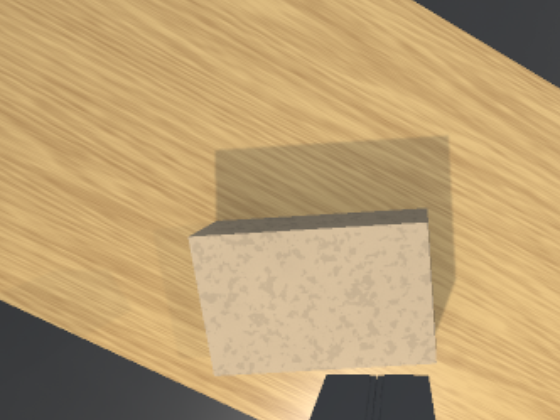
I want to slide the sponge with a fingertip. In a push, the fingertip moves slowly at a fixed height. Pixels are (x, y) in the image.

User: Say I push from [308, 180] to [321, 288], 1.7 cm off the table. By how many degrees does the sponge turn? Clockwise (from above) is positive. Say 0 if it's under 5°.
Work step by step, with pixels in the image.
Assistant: In the image, it goes mostly down.
The center of mass is at [323, 290].
The push's line passes through the center of mass.
Pushing down, through the center of mass, slides it with almost no turn.
Answer: 0
